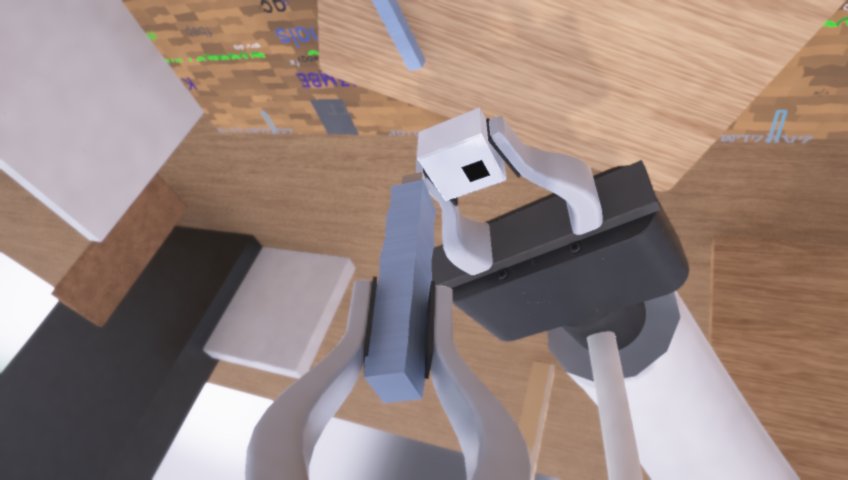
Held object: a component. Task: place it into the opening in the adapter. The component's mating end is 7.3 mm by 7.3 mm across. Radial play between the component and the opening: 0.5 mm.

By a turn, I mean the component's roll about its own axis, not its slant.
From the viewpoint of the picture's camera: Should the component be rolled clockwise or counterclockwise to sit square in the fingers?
clockwise

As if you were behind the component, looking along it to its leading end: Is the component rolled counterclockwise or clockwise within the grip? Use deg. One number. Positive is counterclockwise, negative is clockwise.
23.4

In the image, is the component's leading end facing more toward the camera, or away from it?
away

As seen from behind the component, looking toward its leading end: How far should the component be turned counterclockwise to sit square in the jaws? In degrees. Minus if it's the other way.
-23.4

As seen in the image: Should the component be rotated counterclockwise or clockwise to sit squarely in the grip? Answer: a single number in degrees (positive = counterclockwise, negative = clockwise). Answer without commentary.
-23.4
